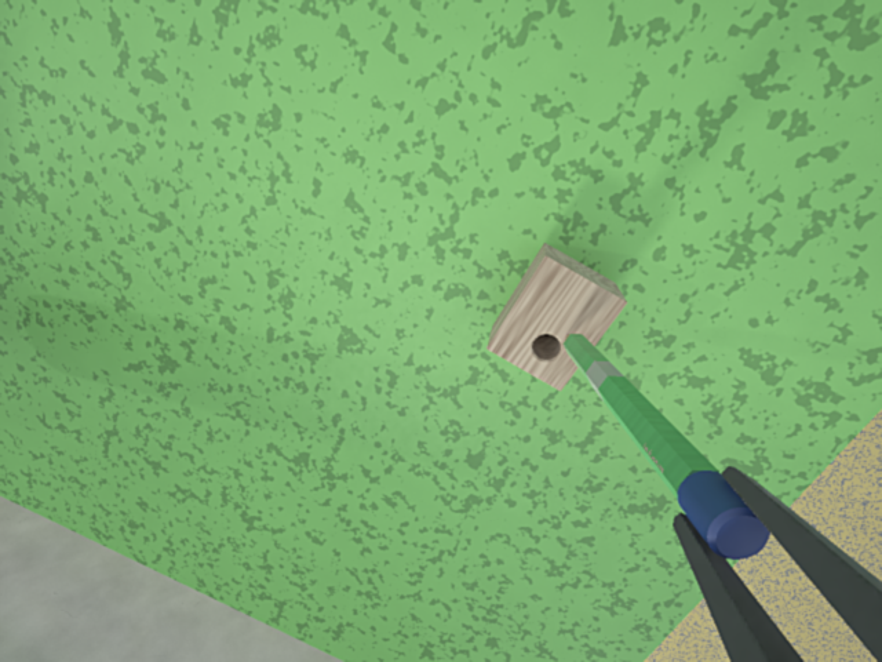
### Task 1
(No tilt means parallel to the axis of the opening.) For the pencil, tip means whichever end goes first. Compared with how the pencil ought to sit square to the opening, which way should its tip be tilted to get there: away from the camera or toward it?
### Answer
Toward it

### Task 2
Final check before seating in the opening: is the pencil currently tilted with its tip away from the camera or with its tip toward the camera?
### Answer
It is tilted with its tip 5° away from the camera.

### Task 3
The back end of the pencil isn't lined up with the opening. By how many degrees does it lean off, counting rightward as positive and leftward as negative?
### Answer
+10°

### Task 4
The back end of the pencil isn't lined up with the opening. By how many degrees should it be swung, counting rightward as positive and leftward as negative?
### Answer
-10°

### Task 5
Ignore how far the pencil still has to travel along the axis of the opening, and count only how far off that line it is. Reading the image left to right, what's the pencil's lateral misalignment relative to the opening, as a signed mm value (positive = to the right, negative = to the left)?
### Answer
+10.4 mm

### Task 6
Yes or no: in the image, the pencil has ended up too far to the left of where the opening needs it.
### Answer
No

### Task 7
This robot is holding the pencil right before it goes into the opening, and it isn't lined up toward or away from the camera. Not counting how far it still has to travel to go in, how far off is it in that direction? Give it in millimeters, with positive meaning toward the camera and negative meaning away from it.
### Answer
+5.6 mm

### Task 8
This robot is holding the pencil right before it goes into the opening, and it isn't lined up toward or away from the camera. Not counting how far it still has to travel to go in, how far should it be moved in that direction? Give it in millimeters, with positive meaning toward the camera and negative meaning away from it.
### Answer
-5.6 mm
